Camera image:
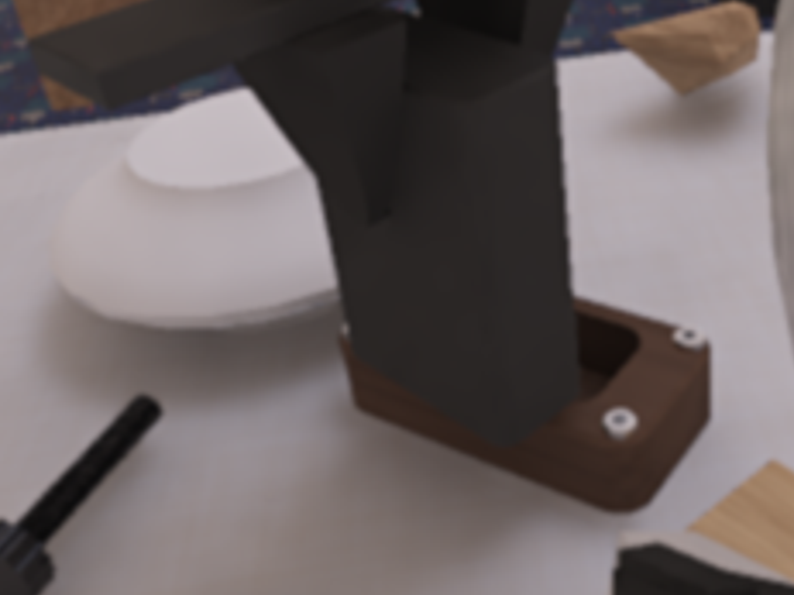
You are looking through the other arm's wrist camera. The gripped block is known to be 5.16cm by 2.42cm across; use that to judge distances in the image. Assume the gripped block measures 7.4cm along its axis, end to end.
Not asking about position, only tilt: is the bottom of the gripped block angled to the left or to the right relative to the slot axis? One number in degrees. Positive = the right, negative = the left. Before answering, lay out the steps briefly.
Bottom at [461, 371]
50 mm back along its center line: [433, 167]
If it were straight, that would be at [427, 166]
The difference has a component of 5.7 px to the right
At about 5.28 px/mm, that's 5.7 / 5.28 = 1.1 mm
Its top leans asin(1.1 / 50) = 1° that way, so its bottom points to the left
=> -1
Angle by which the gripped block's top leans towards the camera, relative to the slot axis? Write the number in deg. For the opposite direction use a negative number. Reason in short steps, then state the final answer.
Bottom at [461, 371]
50 mm back along its center line: [433, 167]
If it were straight, that would be at [427, 166]
The difference has a component of 2.6 px nearer to the camera
At about 2.4 px/mm, that's 2.6 / 2.4 = 1.1 mm
Its top leans asin(1.1 / 50) = 1° that way, so its bottom points further from the camera
=> 1
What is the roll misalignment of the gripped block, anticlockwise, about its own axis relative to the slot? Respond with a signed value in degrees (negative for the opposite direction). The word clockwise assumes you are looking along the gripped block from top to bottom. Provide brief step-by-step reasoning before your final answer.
Across its bottom, its midline runs from [423, 398] to [498, 345]
Matched to the slot, that would run from [429, 402] to [492, 342]
So it's rolled about 10° clockwise
=> -10
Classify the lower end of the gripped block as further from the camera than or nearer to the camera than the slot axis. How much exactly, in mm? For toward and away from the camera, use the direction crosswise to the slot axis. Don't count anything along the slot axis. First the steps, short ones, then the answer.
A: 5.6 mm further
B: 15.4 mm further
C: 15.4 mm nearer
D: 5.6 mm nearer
Bottom at [461, 371], slot at [512, 335]
Gap along the axis ≈ 4.2 mm
Pushed straight in, it lands at [464, 386]
Its miss has a component of 42.4 px nearer to the camera
Scale that way ≈ 2.76 px/mm
Offset = 42.4 / 2.76 = 15.4 mm
=> C
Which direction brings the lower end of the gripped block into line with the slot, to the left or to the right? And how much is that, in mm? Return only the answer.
right, 12.3 mm
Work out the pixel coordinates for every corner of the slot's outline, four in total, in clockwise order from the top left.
[376, 337], [453, 273], [653, 333], [584, 412]
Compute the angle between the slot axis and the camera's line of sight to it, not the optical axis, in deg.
53°
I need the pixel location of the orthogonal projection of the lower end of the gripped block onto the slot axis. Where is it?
[510, 321]
